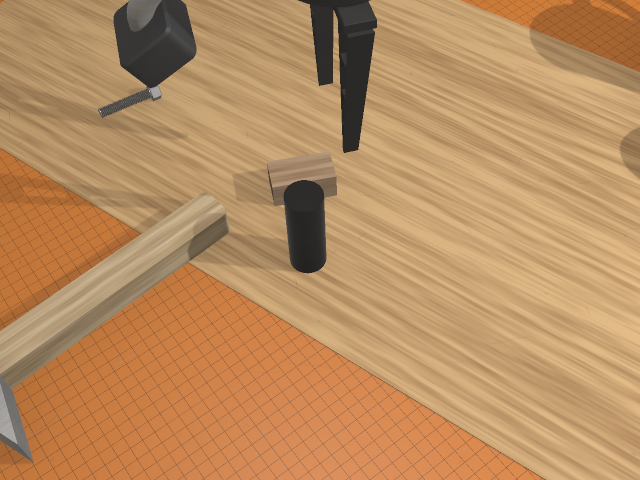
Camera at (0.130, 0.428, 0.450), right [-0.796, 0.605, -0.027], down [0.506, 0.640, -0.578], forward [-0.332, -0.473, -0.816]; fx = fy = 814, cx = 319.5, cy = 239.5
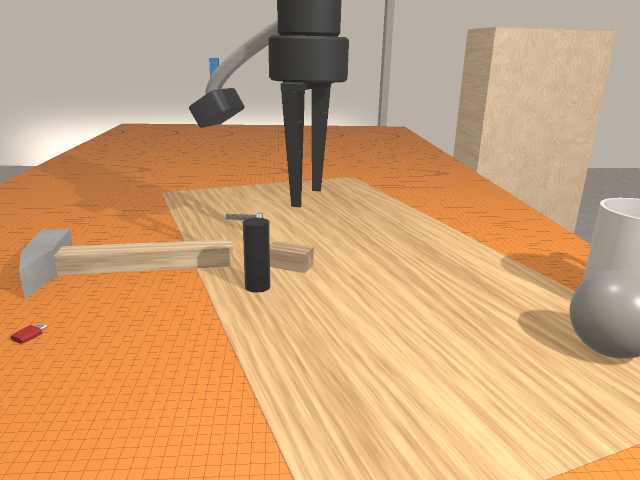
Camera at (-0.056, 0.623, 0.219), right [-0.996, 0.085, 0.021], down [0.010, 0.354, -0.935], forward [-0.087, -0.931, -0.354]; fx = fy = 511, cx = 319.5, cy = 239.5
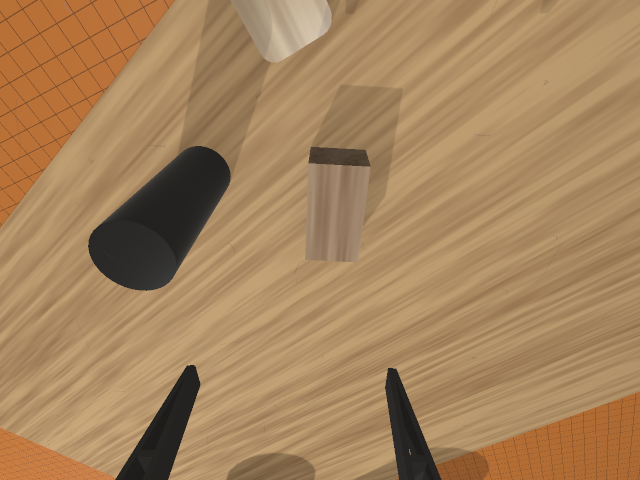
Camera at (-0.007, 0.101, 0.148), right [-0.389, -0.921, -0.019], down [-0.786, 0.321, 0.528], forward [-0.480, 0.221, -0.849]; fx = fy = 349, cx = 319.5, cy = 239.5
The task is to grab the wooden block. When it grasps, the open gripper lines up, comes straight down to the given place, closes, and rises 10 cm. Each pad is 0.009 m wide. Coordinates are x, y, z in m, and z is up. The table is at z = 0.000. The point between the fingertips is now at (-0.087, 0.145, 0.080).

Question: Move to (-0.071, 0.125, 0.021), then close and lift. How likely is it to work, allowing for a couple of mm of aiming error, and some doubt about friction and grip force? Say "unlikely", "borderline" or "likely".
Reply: borderline
